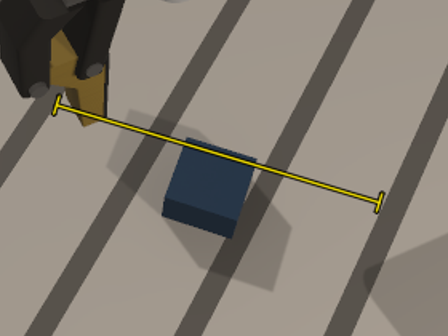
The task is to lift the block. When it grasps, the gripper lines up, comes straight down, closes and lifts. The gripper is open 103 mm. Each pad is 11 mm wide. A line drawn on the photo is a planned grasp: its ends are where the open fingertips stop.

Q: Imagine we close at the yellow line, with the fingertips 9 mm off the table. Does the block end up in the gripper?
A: Yes
